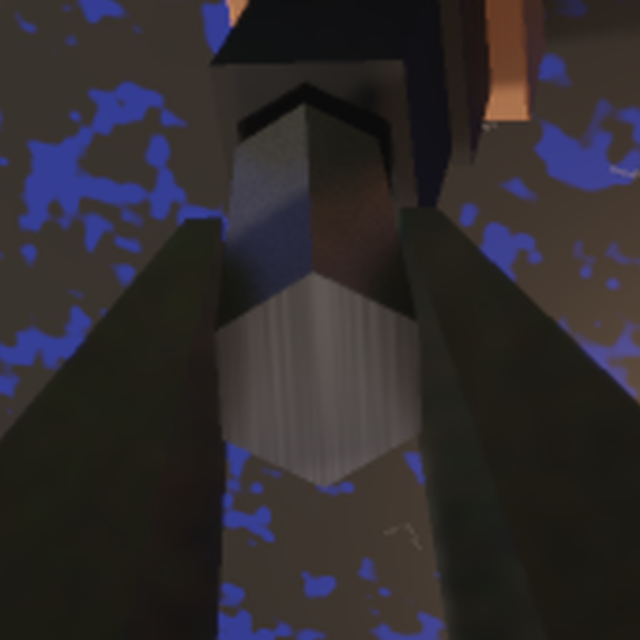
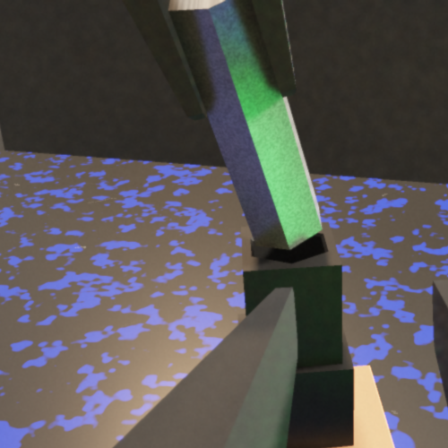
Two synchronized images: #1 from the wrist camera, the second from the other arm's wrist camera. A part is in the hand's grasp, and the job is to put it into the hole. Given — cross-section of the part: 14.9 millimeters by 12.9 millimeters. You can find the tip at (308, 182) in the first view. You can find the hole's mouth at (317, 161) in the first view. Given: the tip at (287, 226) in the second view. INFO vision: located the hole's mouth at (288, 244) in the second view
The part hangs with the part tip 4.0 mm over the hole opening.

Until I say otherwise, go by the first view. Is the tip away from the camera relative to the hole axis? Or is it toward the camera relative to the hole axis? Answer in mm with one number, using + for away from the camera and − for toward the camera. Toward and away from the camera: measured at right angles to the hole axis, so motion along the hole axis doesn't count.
0.0

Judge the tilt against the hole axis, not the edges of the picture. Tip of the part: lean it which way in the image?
Right

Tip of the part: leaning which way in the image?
Left

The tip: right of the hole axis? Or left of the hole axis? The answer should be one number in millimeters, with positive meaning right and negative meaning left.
0.0

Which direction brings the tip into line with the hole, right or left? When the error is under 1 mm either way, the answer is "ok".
ok

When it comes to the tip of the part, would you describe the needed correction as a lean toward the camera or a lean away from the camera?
Toward

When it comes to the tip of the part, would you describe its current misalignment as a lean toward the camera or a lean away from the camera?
Away
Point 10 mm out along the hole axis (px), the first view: (294, 214)
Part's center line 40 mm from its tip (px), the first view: (317, 343)
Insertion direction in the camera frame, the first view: [0.26, -0.47, 0.84]
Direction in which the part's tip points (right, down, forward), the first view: [0.05, -0.26, 0.96]
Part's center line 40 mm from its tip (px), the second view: (223, 31)
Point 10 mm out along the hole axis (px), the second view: (286, 196)
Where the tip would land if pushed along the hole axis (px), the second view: (288, 244)
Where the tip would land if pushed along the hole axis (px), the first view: (317, 161)

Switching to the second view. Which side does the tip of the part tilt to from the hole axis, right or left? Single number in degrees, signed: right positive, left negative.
+13.1
